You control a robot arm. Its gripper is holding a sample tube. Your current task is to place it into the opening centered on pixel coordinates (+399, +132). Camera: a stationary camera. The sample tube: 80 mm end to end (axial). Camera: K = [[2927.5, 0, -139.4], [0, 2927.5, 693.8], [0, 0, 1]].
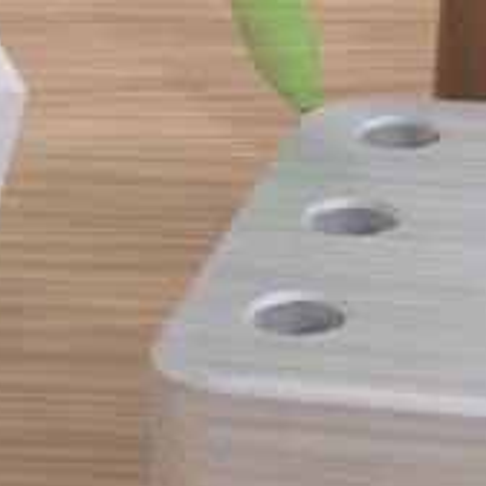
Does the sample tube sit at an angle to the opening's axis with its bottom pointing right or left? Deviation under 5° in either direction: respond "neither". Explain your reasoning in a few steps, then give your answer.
Bottom at (307, 110)
10 mm back along its center line: (281, 43)
If it were straight, that would be at (308, 40)
The difference has a component of 26.9 px left
At about 7.36 px/mm, that's 26.9 / 7.36 = 3.7 mm
Its upper end leans asin(3.7 / 10) = 22° that way, so its bottom points right
So: right
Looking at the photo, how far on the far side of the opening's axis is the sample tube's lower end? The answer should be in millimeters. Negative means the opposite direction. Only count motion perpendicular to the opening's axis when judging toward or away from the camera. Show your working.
Bottom at (307, 110), opening at (399, 132)
Gap along the axis ≈ 2.1 mm
Pushed straight in, it lands at (307, 124)
Its miss has a component of 8.9 px away from the camera
Scale that way ≈ 2.55 px/mm
Offset = 8.9 / 2.55 = 3.5 mm
So: +3.5
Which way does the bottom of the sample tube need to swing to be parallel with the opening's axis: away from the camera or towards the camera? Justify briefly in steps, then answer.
If it were straight, the sample tube would be seen about 70° from end-on
It's seen about 78° from end-on
Its upper end leans 78 - 70 = 8° away from the camera, so its bottom points towards the camera
So: away
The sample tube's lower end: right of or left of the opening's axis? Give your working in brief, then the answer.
Bottom at (307, 110), opening at (399, 132)
Gap along the axis ≈ 2.1 mm
Pushed straight in, it lands at (307, 124)
Its miss has a component of 92.1 px left
Scale that way ≈ 7.33 px/mm
Offset = 92.1 / 7.33 = 12.6 mm
So: left
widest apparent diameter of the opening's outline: 83 px
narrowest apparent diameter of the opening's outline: 29 px
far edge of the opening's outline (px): (398, 118)
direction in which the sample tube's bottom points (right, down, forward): [0.41, 0.86, 0.32]
